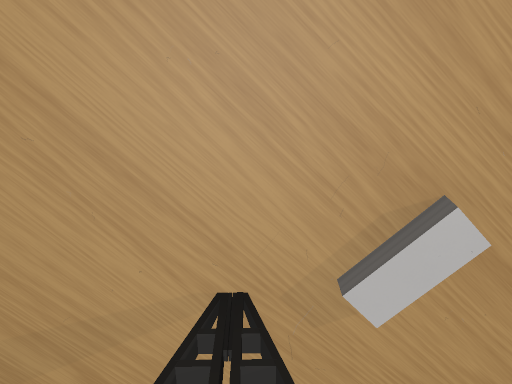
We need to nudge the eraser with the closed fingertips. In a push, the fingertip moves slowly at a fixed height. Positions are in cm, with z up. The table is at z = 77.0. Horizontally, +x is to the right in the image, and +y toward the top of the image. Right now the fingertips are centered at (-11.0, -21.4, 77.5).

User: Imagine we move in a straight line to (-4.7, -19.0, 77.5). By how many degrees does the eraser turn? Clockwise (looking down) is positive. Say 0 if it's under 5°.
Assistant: 0

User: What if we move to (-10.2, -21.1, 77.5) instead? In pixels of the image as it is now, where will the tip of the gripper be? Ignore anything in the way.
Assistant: (252, 289)
